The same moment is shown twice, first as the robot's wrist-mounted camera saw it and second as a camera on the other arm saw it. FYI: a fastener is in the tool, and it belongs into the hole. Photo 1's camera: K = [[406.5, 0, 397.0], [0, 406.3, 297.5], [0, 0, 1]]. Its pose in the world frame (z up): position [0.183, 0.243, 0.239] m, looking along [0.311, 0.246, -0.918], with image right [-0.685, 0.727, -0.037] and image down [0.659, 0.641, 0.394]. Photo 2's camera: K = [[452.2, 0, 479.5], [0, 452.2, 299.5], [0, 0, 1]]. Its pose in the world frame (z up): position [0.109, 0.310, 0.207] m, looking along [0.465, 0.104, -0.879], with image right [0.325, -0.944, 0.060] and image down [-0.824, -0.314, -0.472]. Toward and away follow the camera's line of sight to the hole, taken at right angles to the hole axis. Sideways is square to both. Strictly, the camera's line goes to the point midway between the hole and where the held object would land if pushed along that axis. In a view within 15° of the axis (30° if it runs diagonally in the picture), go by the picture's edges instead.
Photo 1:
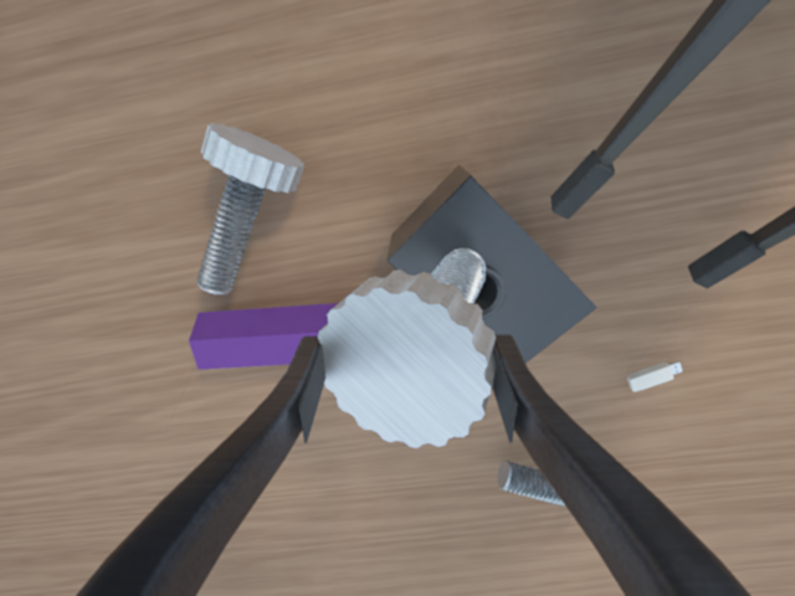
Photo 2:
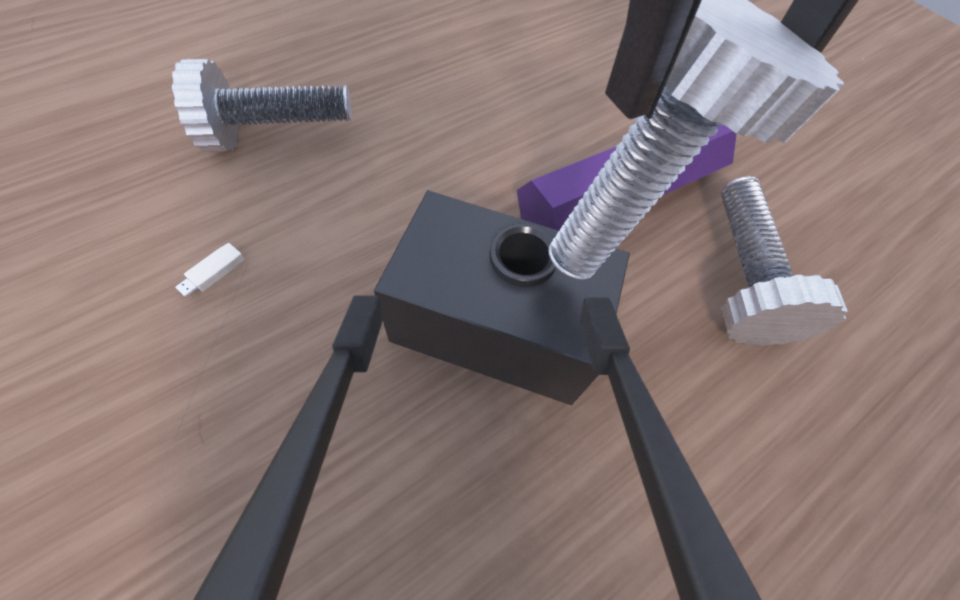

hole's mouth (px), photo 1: [476, 294]
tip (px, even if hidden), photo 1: [464, 269]
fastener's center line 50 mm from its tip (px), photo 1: [433, 317]
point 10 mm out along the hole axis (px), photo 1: [479, 302]
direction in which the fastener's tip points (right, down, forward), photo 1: [0.35, -0.38, 0.86]
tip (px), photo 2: [571, 259]
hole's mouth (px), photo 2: [525, 250]
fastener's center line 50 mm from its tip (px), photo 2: [656, 148]
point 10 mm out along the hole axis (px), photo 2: [528, 236]
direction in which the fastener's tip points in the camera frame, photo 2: [-0.34, 0.56, 0.75]
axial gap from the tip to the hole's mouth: 12.7 mm
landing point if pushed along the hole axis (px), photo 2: [563, 277]
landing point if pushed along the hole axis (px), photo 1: [461, 260]

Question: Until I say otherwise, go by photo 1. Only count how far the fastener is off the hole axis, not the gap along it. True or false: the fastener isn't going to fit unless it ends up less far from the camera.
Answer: False

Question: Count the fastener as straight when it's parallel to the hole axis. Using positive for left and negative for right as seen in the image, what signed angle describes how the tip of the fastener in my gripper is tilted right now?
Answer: -17°

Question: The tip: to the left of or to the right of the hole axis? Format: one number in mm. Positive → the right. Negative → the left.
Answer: -1.6
